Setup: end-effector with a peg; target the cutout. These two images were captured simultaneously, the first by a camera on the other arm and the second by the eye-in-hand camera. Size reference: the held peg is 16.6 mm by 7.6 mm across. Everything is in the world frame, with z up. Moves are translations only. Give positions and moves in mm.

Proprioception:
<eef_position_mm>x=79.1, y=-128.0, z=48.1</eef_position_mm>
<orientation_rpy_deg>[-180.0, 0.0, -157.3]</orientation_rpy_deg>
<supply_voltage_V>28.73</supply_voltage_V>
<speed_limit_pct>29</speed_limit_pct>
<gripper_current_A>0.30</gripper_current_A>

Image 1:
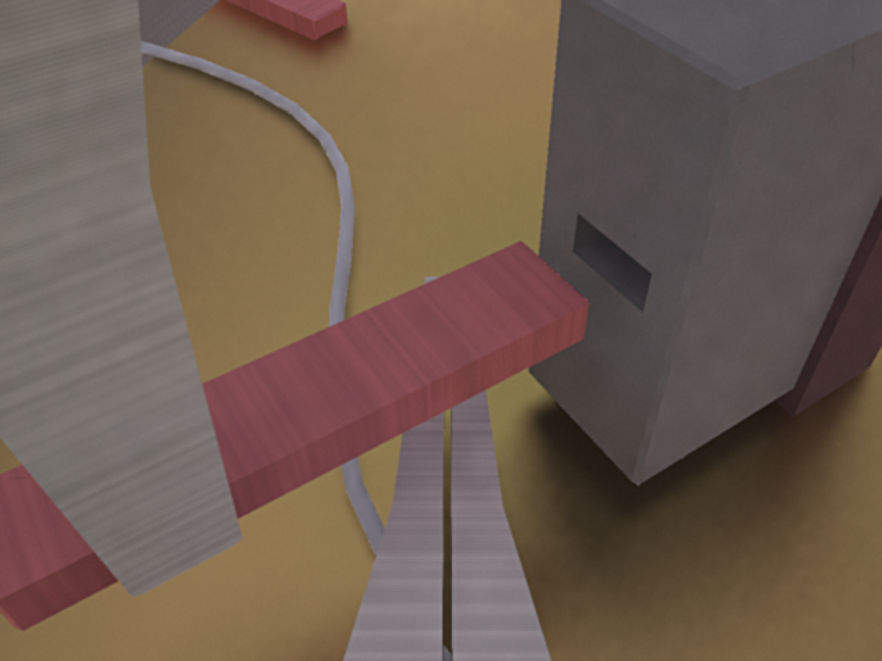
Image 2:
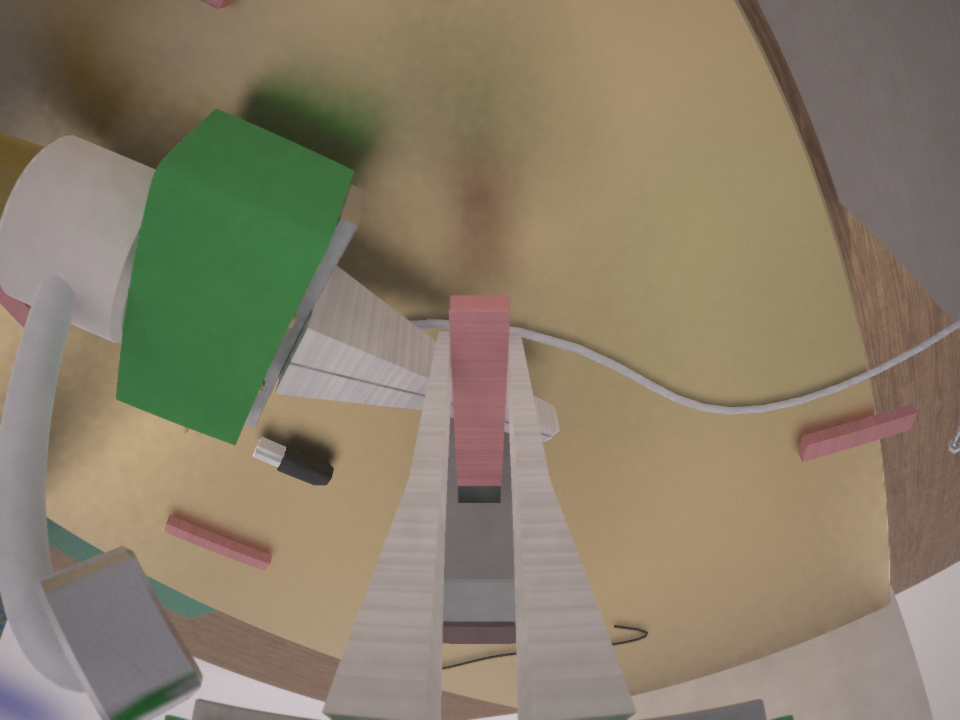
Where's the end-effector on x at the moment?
79.1 mm
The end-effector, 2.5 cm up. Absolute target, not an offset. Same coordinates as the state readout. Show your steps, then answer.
Now at x=79.1, y=-128.0, z=48.1
Move by x=0.0, y=0.0, z=25.0
x: 79.1 + 0.0 = 79.1
y: -128.0 + 0.0 = -128.0
z: 48.1 + 25.0 = 73.1
So: x=79.1, y=-128.0, z=73.1
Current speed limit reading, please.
29%
